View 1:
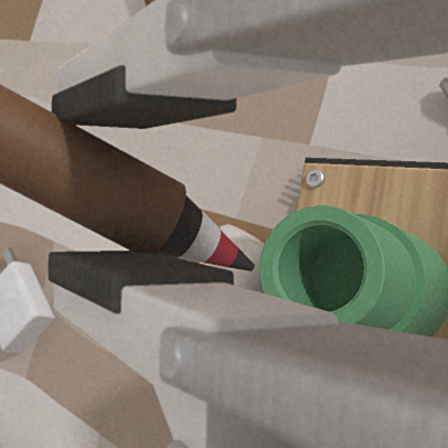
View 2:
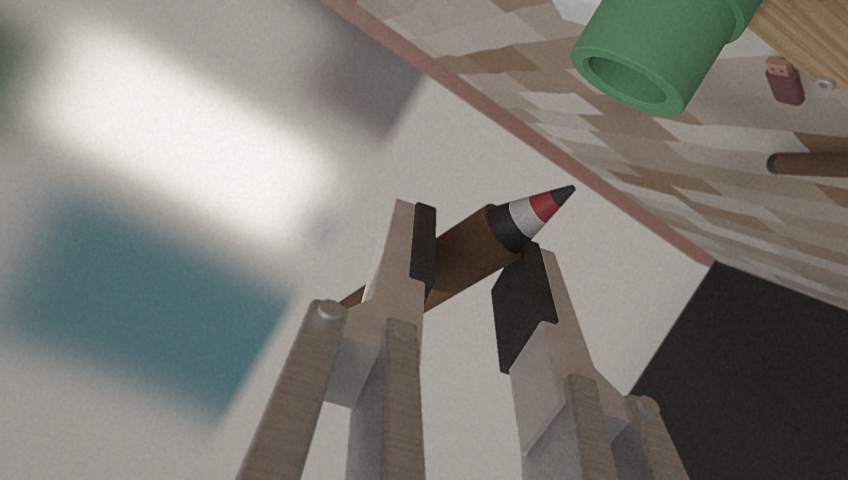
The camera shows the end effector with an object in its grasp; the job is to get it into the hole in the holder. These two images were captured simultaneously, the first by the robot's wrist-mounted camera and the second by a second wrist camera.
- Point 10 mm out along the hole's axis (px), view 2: [602, 118]
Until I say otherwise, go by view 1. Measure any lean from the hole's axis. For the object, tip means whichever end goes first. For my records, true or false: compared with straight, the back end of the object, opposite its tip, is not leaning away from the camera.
False
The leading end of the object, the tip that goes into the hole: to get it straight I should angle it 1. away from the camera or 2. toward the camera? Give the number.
1
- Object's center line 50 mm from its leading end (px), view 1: [47, 159]
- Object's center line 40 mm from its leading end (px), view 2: [457, 259]
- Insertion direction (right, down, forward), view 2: [0.52, -0.85, -0.07]
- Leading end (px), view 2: [574, 187]
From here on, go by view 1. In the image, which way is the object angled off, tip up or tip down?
Tip down
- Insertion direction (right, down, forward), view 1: [0.69, 0.23, 0.69]
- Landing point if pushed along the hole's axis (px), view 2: [632, 92]
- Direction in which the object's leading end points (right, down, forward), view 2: [0.72, -0.49, -0.49]
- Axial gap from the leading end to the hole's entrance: 28.1 mm
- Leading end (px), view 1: [252, 267]
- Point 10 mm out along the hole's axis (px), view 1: [298, 262]
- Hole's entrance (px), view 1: [317, 267]
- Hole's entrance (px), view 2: [624, 83]
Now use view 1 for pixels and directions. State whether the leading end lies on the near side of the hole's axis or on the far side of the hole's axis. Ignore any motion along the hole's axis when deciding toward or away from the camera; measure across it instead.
Far side
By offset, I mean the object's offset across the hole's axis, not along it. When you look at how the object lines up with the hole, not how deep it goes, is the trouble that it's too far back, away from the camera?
Yes
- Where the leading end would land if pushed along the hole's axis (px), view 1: [309, 282]
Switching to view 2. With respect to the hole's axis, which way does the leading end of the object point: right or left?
Right
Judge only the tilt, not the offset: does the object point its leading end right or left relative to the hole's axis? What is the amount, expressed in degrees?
Right, 25.8 deg
